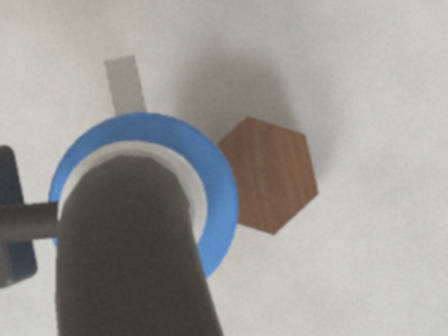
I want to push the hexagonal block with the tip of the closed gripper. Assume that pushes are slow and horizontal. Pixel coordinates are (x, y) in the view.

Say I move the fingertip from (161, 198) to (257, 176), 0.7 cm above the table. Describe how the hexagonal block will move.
It slides along with almost no turn.
